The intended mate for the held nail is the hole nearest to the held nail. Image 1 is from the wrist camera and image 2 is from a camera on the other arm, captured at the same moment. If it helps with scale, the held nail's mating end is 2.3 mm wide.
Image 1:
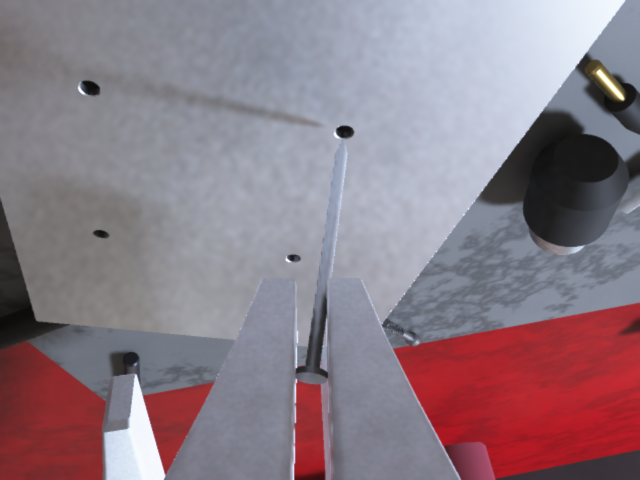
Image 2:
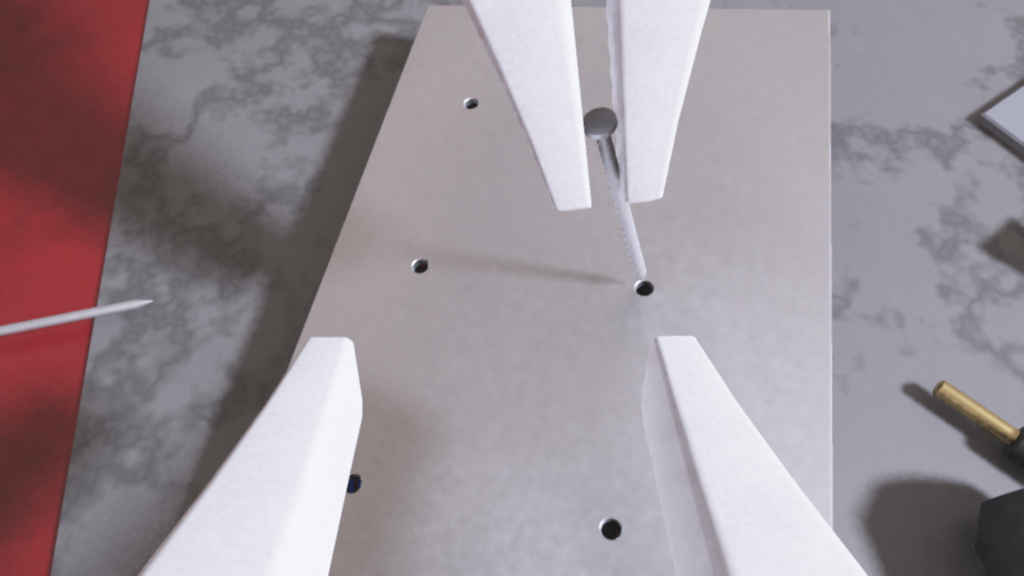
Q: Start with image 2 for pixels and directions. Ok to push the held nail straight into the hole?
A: No. Tilt the held nail's rear end 7° right and 3° away from the camera, pivoting on its tip. Then slide it straight in.
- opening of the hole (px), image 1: (344,132)
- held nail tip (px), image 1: (343,139)
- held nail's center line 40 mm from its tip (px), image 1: (317,331)
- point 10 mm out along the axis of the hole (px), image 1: (346,171)
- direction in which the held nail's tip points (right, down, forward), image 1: [0.12, -0.84, 0.53]
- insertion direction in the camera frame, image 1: [-0.01, -0.83, 0.56]
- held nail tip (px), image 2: (642,279)
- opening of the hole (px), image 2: (644,288)
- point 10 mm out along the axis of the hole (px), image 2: (644,260)
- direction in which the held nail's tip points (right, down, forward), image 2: [0.28, 0.46, 0.84]
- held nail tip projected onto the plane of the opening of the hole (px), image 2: (642,286)
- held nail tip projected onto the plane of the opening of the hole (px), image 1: (342,130)
